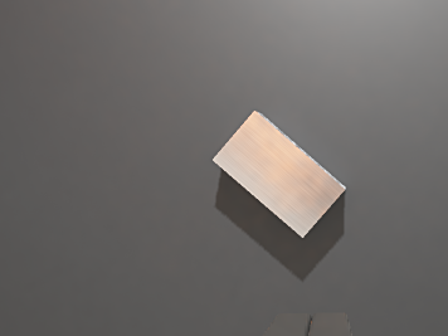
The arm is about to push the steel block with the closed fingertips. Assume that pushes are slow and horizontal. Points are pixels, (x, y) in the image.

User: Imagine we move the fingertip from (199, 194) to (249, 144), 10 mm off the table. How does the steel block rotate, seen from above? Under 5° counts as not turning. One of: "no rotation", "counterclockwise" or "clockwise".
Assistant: clockwise
